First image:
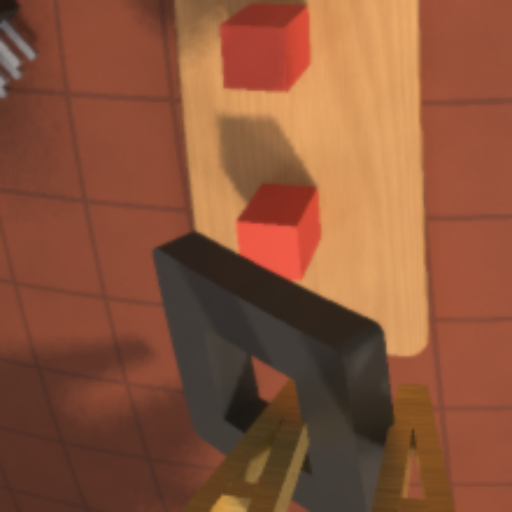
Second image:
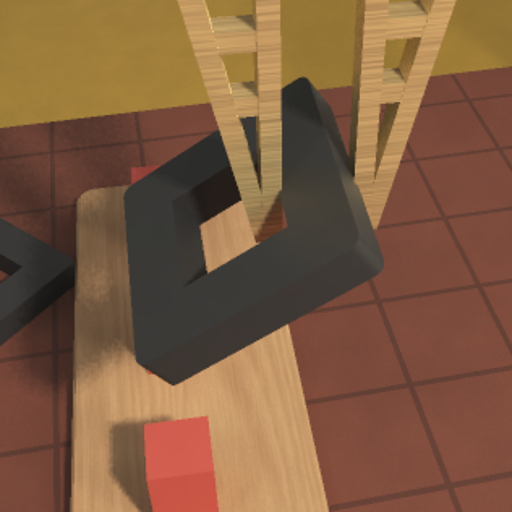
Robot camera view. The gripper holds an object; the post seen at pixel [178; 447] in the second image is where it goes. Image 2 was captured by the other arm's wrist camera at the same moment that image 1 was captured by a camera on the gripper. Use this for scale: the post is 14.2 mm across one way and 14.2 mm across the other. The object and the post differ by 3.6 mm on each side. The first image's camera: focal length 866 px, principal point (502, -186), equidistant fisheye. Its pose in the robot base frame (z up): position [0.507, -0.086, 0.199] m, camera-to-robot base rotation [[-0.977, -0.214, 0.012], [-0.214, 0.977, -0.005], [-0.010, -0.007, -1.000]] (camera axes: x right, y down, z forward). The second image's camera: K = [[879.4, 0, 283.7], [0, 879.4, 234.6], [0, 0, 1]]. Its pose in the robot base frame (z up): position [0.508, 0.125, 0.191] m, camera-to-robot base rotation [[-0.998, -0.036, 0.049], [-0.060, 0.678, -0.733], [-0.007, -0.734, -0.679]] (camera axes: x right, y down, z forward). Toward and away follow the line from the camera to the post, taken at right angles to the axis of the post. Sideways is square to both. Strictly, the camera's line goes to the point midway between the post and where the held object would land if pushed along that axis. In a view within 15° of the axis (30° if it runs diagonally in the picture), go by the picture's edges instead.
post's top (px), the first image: (268, 251)
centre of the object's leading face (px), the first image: (294, 377)
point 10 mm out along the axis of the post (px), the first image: (256, 272)
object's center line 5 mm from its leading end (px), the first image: (272, 391)
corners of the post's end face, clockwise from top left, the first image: (235, 221), (296, 226), (301, 280), (241, 275)
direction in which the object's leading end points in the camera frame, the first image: [0.55, -0.06, 0.83]
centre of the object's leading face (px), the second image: (253, 238)
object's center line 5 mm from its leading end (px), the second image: (238, 224)
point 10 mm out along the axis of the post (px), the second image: (173, 419)
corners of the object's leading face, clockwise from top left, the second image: (150, 213), (329, 102), (388, 270), (169, 390)
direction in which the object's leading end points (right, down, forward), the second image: [0.53, 0.51, 0.67]
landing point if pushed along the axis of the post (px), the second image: (261, 414)
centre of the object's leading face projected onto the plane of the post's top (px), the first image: (349, 236)
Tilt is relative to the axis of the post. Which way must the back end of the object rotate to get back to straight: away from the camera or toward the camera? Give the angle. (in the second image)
Away from the camera, 5°
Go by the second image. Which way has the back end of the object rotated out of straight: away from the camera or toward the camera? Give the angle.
Toward the camera, 5°
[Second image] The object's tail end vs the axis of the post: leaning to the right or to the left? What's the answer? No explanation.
left
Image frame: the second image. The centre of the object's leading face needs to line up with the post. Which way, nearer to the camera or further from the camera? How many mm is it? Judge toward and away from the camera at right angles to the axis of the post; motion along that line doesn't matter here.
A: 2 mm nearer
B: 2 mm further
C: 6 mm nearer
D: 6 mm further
C
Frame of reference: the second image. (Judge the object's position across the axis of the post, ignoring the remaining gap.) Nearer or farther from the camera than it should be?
farther
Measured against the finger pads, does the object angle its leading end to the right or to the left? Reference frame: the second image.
right
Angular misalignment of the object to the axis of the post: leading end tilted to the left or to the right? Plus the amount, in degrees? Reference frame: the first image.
28° right
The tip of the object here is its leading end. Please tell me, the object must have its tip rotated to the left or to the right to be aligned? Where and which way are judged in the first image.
To the left.
